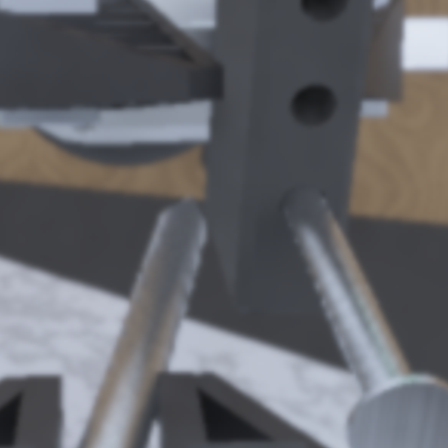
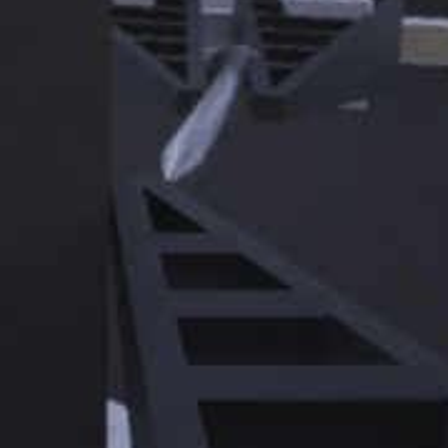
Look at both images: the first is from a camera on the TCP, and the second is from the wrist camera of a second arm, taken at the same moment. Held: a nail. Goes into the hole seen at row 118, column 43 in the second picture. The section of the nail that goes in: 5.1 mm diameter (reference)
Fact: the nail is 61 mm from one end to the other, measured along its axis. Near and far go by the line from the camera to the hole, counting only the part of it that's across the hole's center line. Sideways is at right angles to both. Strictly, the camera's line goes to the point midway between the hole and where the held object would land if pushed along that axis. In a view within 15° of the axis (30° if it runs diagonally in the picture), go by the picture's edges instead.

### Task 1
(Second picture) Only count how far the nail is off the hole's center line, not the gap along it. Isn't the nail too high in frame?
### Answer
No

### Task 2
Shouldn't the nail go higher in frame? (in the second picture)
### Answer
Yes

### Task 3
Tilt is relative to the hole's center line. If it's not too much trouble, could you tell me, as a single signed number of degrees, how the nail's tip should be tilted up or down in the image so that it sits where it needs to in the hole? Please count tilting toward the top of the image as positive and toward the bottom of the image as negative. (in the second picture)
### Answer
+7°

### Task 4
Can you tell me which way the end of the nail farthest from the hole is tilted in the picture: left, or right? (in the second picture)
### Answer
Right

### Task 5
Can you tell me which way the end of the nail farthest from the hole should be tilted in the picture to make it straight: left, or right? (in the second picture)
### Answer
Left

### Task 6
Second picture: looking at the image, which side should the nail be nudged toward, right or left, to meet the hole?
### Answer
left

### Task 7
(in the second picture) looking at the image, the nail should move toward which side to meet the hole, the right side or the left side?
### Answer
the left side

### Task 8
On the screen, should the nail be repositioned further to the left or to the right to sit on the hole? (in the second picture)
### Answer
It should be repositioned further to the left.
